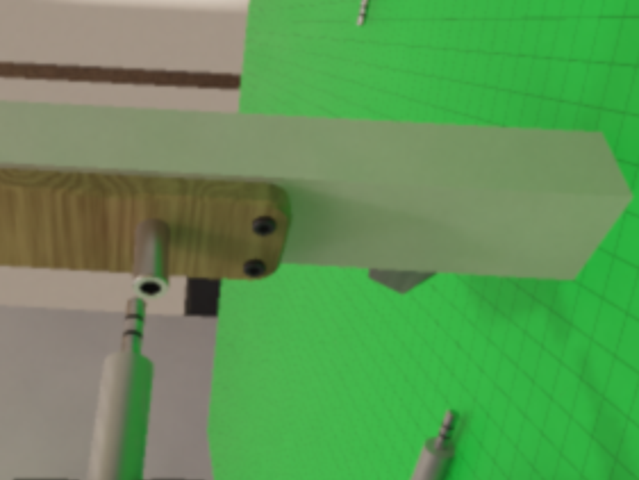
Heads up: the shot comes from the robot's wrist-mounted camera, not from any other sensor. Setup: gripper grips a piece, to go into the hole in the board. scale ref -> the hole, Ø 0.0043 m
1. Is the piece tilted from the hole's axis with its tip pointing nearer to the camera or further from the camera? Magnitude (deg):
nearer, 1 degree
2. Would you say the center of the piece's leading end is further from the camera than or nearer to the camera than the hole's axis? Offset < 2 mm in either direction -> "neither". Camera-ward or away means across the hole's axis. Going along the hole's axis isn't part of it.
nearer
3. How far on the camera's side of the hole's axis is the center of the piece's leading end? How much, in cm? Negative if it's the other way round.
0.3
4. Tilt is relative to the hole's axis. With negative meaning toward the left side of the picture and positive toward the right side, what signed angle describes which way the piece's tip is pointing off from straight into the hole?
+3°
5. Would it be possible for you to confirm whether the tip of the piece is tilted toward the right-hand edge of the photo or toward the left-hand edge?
It is tilted toward the right-hand edge.
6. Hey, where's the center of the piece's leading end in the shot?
(137, 301)
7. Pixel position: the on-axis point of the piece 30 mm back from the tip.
(118, 449)
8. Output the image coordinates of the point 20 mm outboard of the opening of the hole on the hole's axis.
(146, 376)
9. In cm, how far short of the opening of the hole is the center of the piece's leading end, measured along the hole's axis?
0.6 cm
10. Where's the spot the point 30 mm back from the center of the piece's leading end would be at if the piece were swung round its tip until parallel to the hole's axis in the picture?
(128, 448)
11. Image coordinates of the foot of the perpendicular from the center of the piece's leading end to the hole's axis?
(149, 313)
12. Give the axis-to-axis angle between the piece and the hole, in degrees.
3 degrees
